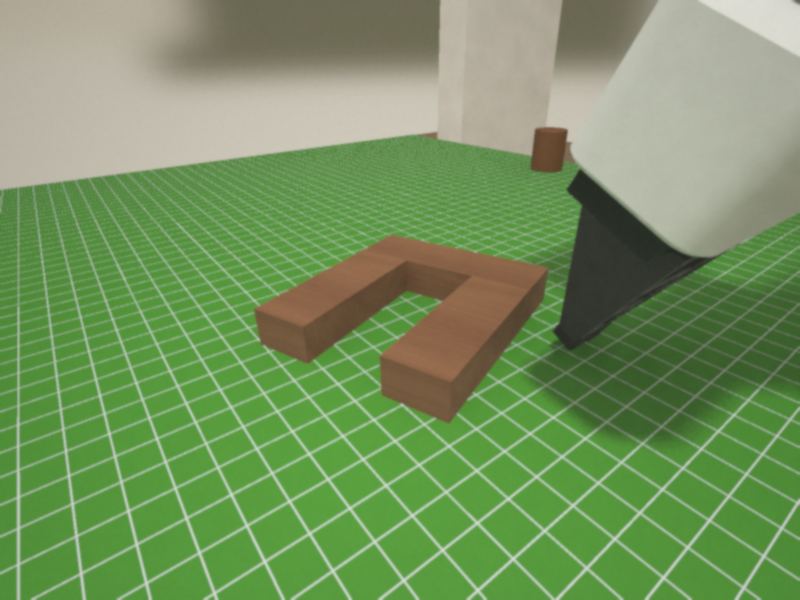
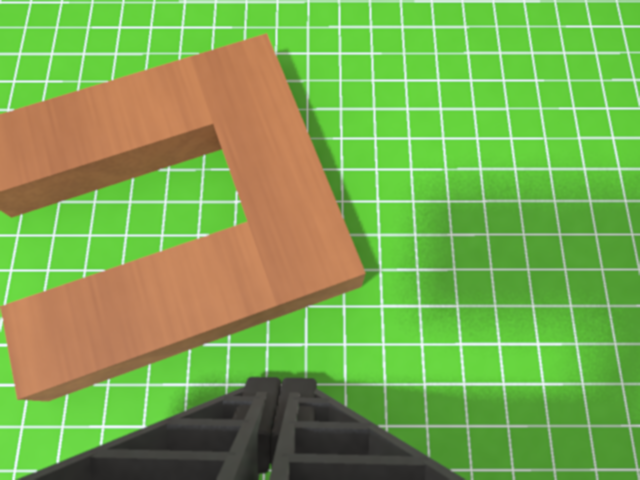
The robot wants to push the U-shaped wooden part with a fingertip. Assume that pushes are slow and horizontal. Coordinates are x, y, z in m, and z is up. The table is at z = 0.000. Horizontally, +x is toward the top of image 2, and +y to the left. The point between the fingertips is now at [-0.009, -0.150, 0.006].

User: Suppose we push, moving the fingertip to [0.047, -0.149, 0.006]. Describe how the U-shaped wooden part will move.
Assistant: It slides, and turns counterclockwise by about 25° (seen from above).

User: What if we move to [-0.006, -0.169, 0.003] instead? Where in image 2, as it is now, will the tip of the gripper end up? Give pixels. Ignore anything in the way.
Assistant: [356, 383]
